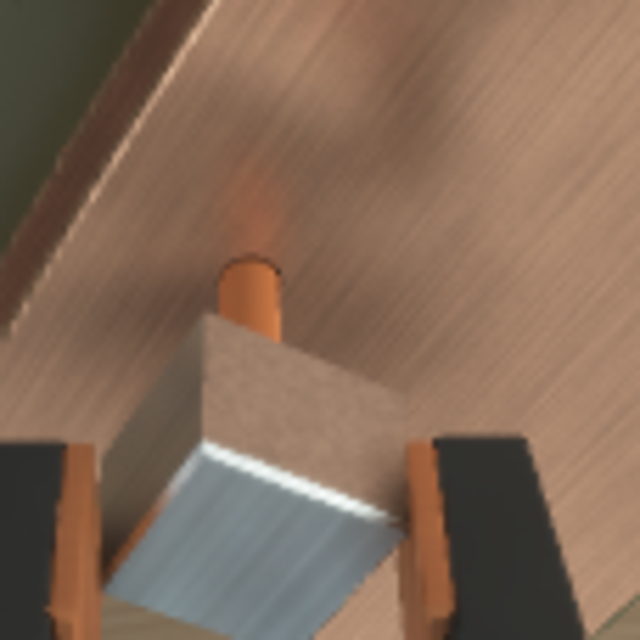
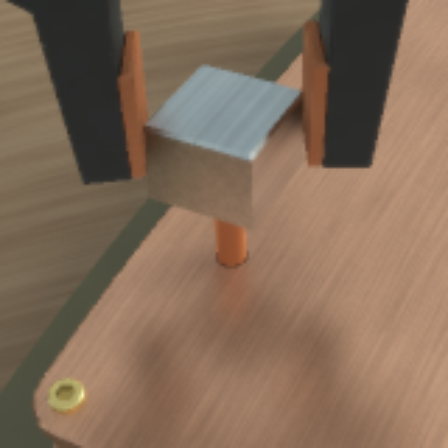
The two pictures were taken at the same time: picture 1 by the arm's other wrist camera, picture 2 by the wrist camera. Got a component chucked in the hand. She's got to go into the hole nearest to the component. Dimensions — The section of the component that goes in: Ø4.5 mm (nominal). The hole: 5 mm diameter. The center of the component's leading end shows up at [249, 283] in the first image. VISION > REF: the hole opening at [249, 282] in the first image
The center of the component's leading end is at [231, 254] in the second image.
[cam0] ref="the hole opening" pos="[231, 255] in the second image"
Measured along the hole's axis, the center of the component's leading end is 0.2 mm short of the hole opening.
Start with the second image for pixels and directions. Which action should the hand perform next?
It's lined up and straight, so push it straight in.
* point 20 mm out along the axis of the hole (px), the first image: [251, 466]
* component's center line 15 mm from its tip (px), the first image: [250, 418]
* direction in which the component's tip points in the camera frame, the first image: [-0.04, -0.75, 0.66]
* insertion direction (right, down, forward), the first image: [-0.04, -0.74, 0.67]
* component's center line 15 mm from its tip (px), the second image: [227, 182]
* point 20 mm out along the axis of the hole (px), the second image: [227, 156]
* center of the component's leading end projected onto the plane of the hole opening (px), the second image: [231, 255]
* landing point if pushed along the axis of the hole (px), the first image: [249, 282]
